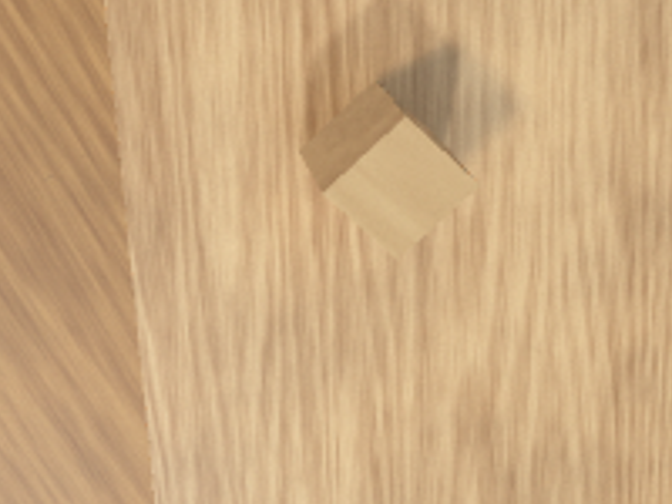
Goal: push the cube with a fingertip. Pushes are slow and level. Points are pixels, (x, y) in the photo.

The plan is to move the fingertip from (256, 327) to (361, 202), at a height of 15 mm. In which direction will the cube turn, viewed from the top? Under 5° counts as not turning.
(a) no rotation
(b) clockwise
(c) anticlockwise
a
